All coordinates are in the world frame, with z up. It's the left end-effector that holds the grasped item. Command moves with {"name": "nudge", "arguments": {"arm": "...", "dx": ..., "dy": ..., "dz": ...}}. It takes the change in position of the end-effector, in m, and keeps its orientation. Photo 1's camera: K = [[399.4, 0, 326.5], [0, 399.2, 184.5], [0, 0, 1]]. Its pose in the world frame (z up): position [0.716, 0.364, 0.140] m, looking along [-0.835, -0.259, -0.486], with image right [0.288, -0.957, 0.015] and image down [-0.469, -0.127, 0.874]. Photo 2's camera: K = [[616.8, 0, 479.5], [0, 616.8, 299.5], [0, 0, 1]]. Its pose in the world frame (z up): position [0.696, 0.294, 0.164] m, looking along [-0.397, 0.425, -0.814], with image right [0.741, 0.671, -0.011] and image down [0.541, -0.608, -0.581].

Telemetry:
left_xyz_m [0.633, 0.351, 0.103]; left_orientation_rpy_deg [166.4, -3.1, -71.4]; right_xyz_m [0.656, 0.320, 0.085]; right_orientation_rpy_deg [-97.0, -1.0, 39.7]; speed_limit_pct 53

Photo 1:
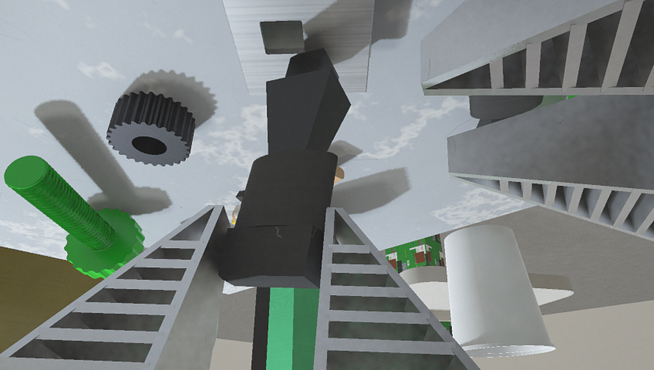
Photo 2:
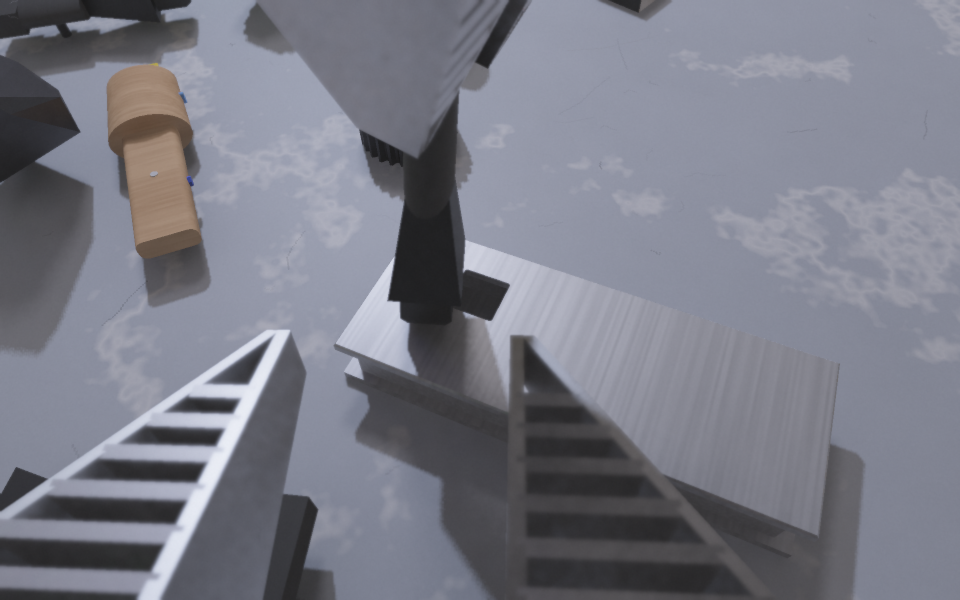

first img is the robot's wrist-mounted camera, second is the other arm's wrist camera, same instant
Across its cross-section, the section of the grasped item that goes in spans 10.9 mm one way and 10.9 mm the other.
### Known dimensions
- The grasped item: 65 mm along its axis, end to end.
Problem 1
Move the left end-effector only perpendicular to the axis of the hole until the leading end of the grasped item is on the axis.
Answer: {"name": "nudge", "arguments": {"arm": "left", "dx": 0.005, "dy": 0.011, "dz": 0.000}}
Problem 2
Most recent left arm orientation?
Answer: [166.4, -3.1, -71.4]
